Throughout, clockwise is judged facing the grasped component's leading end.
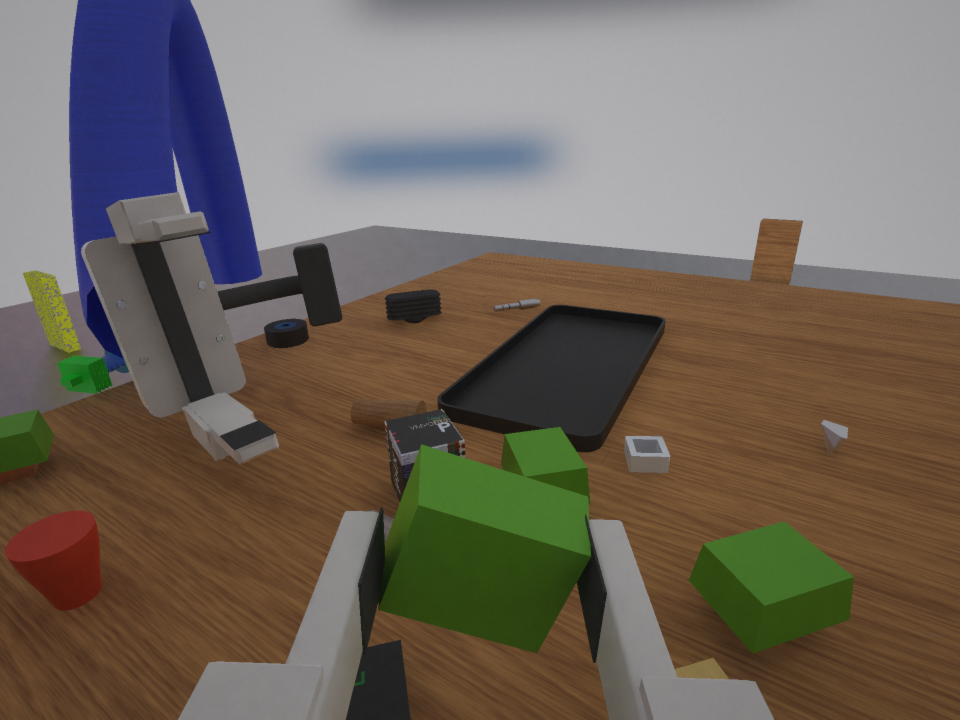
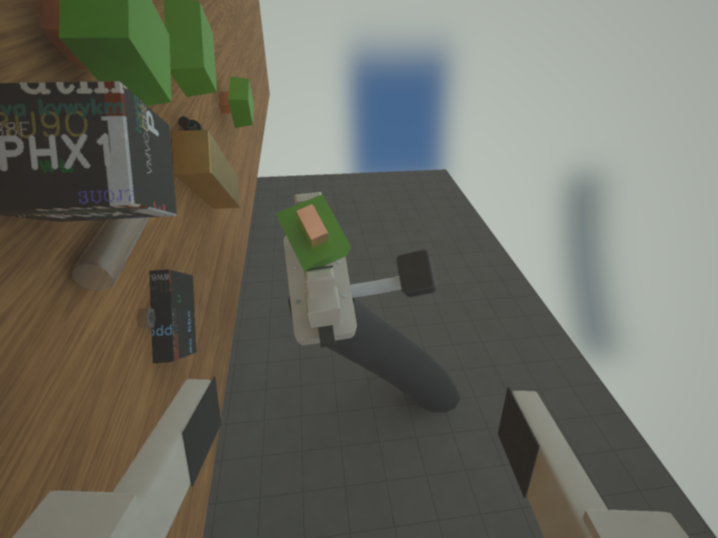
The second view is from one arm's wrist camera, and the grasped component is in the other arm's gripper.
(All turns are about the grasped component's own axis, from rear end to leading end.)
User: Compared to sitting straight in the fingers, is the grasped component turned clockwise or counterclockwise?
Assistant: Counterclockwise

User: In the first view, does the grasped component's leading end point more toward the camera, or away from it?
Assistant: Away
